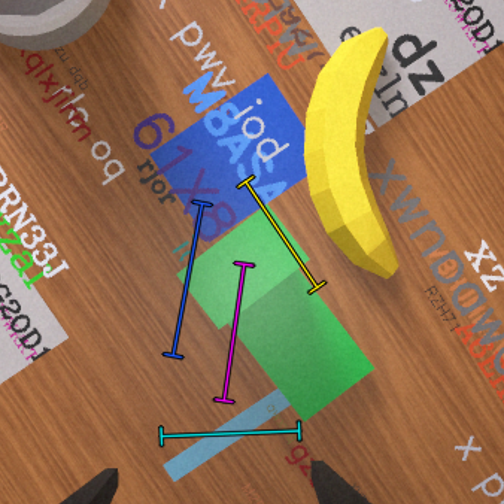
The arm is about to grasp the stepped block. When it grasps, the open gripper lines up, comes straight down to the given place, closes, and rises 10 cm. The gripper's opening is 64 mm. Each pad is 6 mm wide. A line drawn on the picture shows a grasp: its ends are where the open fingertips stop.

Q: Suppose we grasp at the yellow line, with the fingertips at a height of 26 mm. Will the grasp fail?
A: No
